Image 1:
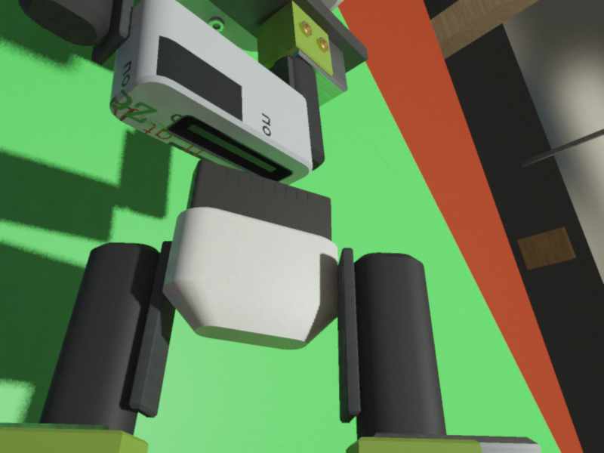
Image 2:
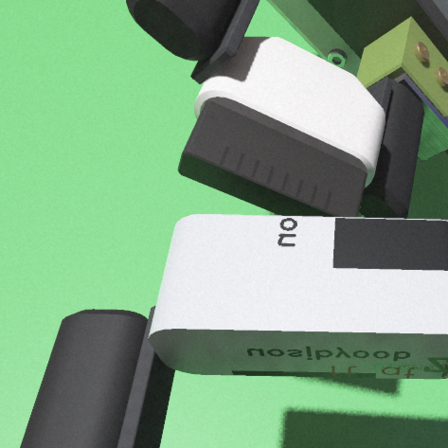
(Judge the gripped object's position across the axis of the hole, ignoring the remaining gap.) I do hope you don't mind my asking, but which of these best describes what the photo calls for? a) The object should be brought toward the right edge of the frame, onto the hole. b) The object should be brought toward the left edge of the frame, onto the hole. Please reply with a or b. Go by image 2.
a

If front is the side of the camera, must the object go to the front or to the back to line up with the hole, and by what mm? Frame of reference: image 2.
To the back, 1.6 mm.

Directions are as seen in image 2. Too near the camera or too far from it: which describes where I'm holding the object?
Too near the camera.

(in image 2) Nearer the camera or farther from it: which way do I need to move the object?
Farther from it.

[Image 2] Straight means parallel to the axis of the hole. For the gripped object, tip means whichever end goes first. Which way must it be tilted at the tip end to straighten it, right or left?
right

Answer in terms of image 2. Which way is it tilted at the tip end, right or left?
left

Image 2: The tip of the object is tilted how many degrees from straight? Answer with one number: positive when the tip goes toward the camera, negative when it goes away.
-1.9°

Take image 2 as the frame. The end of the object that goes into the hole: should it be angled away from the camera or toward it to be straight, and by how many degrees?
Toward the camera, 1.9°

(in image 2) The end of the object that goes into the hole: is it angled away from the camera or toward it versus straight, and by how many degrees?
Away from the camera, 1.9°
